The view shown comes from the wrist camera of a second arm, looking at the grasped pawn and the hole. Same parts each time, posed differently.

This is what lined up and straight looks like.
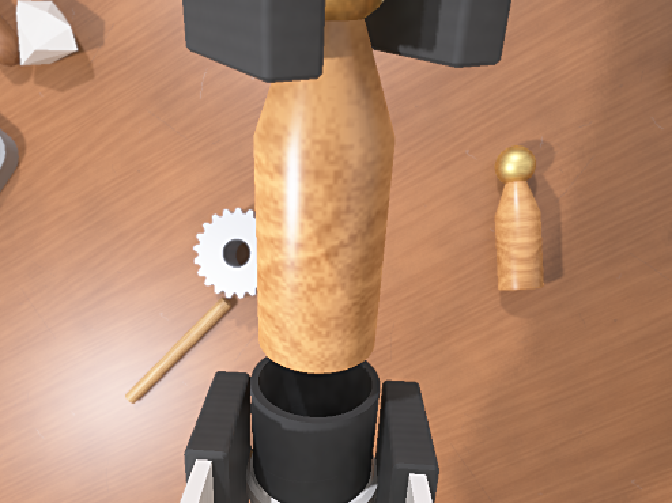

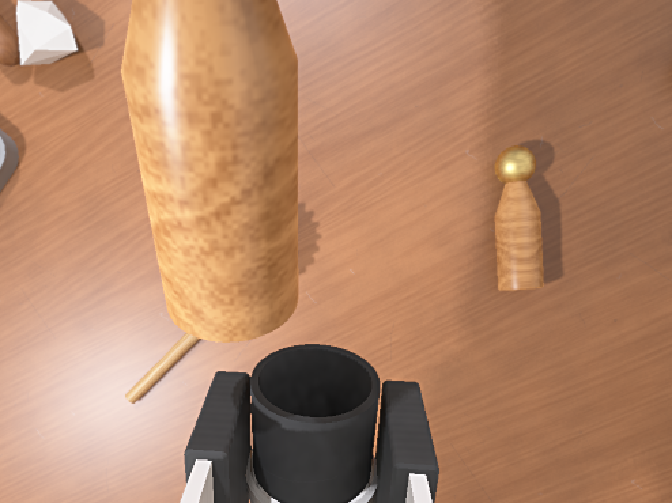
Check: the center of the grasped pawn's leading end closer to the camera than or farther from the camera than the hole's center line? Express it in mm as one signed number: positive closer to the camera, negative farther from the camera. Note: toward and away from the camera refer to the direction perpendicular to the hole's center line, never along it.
6

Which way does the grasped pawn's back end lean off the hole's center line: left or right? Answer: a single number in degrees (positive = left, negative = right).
1

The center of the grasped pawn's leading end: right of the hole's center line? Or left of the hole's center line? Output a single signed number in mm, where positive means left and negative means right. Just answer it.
12
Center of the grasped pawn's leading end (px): [233, 300]
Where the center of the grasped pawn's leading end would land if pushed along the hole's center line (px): [238, 402]

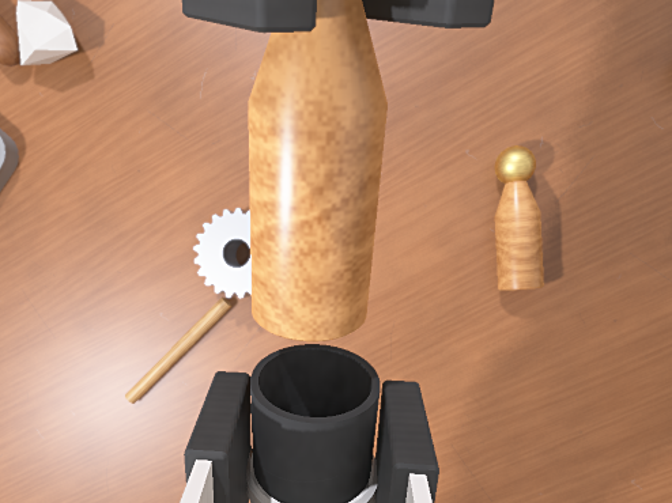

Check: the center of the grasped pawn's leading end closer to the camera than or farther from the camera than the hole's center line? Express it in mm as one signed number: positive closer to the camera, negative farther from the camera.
-3

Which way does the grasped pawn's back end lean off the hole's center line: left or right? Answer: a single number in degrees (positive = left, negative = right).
-1

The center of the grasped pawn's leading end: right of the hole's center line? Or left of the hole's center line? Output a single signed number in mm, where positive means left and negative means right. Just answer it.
1
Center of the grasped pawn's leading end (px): [308, 312]
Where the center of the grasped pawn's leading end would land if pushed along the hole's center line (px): [307, 369]
